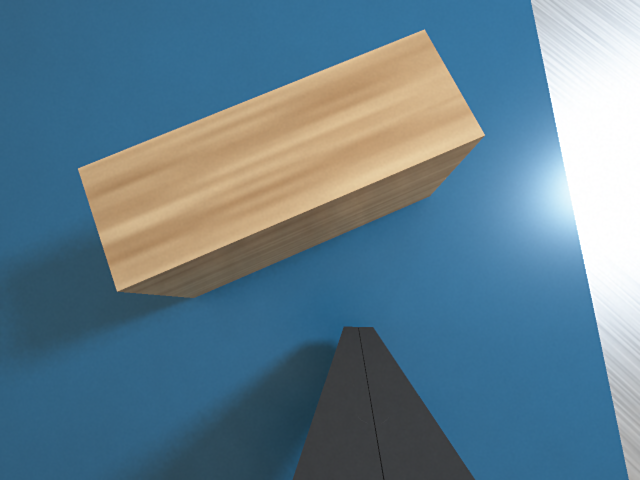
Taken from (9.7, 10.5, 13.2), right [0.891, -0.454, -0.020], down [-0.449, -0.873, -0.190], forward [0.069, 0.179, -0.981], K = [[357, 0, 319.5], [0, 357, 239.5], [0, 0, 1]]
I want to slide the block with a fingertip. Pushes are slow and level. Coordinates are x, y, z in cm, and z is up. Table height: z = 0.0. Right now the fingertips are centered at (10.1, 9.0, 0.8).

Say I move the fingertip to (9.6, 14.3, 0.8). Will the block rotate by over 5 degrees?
Yes.
